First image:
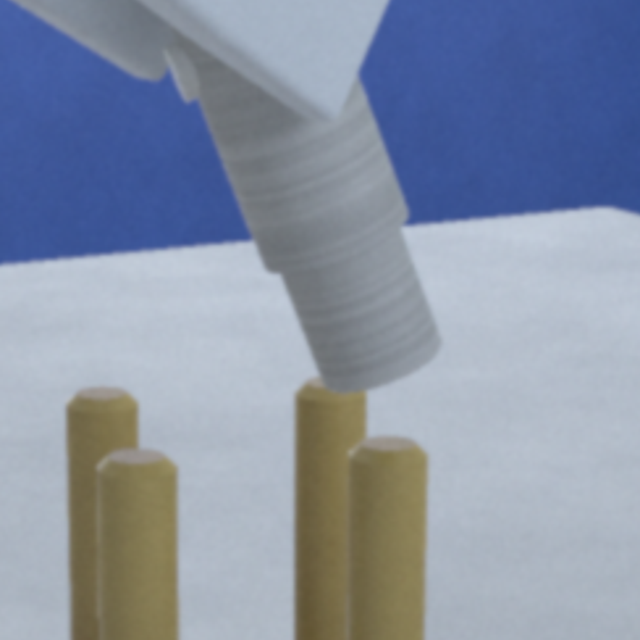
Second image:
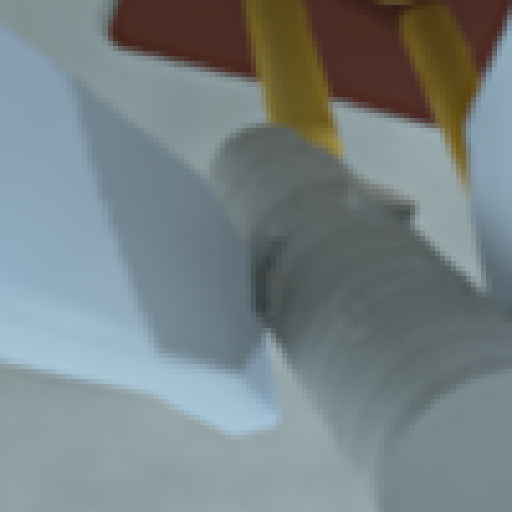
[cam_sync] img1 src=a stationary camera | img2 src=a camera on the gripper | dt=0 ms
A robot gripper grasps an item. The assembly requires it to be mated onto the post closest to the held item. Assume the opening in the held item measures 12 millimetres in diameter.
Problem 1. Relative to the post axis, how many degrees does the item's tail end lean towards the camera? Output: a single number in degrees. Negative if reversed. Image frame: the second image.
19
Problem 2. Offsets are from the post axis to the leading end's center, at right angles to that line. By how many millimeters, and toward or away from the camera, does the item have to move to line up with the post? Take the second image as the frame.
8.9 mm away from the camera.
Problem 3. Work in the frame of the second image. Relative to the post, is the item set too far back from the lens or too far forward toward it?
Too far forward toward the lens, 8.9 mm.
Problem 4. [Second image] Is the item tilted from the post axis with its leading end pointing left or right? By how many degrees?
left, 10°
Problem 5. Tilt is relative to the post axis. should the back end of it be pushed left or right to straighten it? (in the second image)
left
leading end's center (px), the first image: x=383, y=364
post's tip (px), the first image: x=388, y=443
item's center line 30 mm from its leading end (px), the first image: x=305, y=159
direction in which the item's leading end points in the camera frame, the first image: [0.36, 0.87, 0.33]
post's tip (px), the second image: x=309, y=159
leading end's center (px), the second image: x=263, y=178
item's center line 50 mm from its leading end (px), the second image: x=358, y=301
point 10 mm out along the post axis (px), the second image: x=318, y=196
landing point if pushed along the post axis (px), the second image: x=253, y=125
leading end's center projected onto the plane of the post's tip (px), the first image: x=381, y=465
